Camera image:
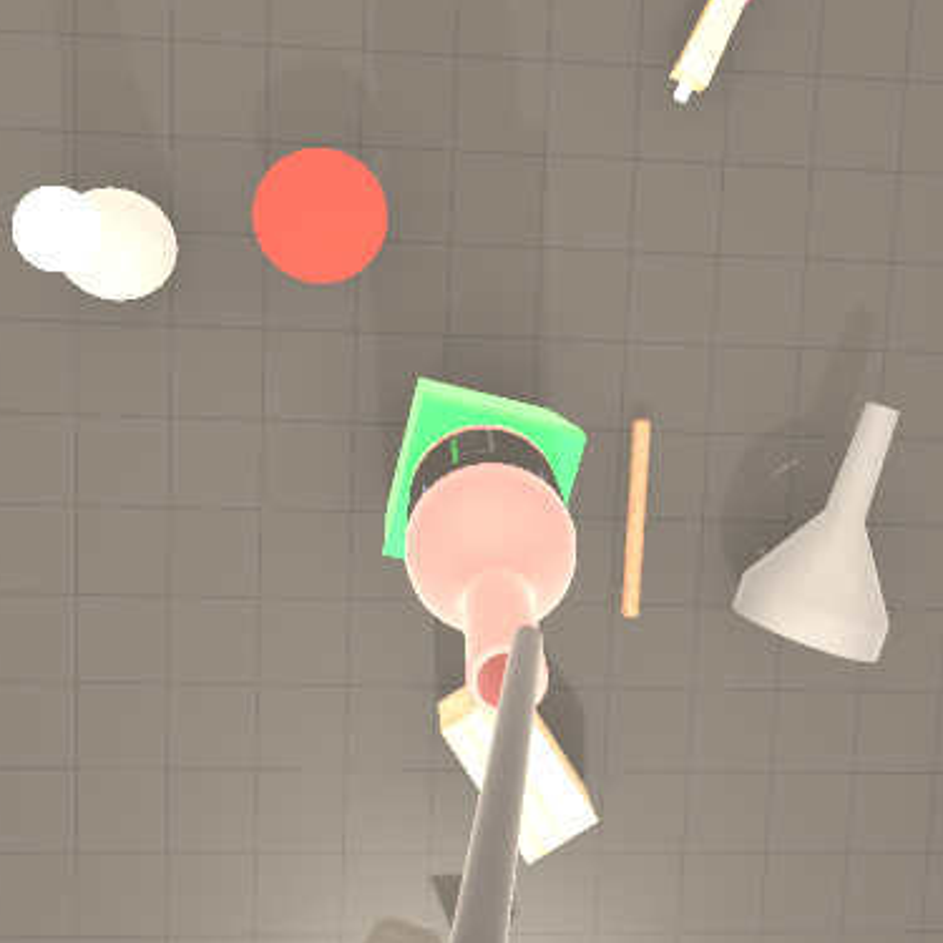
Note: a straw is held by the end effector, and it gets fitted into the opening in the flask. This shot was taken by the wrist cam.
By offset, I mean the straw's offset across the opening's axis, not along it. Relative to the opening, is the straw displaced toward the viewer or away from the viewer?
Toward the viewer
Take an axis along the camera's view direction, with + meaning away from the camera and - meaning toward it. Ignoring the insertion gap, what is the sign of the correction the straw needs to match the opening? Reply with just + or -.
+
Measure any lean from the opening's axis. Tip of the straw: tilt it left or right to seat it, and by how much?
Left by 7°
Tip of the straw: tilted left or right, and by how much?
Right by 7°
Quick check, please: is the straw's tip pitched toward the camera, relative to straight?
No
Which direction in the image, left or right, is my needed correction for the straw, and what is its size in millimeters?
Left, 4 mm
